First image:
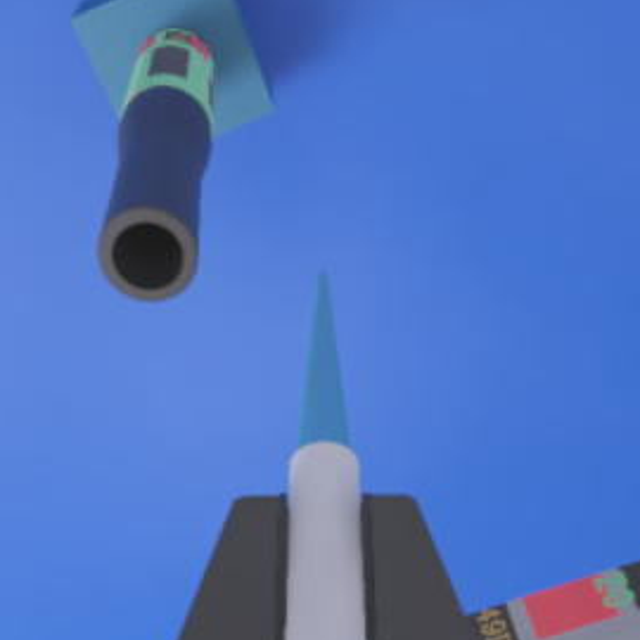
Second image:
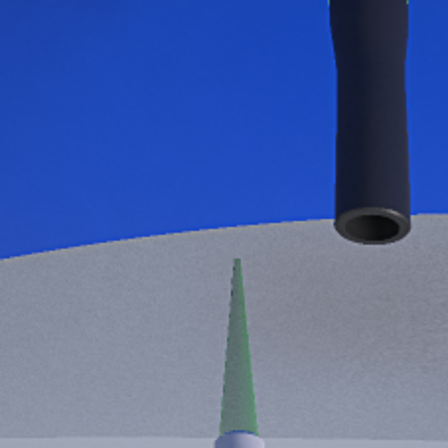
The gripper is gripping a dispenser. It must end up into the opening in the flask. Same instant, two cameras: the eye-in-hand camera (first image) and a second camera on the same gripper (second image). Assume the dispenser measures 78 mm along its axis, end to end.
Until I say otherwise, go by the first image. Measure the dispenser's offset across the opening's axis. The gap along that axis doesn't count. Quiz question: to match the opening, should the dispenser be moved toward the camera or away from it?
Away from it
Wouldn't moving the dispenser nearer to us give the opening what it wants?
No
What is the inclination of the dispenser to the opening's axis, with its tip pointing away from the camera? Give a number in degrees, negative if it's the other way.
-13.2
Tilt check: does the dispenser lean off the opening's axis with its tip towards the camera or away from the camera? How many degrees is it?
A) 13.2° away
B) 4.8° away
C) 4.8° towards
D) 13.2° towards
D
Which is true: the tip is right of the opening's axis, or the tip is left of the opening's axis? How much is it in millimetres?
right, 28.7 mm
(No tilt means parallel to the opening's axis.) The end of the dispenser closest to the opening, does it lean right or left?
It leans right.
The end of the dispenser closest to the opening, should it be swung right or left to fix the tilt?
It should be swung left.
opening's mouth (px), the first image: (148, 256)
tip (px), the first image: (322, 274)
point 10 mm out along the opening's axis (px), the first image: (144, 280)
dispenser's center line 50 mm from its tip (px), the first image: (324, 508)
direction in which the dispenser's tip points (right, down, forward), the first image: [0.00, -0.76, 0.65]
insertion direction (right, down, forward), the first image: [-0.08, -0.59, 0.80]
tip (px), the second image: (237, 260)
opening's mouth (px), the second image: (372, 228)
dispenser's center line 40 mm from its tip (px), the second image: (238, 431)
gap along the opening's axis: 10.7 mm
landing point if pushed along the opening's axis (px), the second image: (241, 216)
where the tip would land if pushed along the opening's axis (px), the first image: (317, 249)
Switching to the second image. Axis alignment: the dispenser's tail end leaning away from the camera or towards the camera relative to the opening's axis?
towards
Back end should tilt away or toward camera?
away
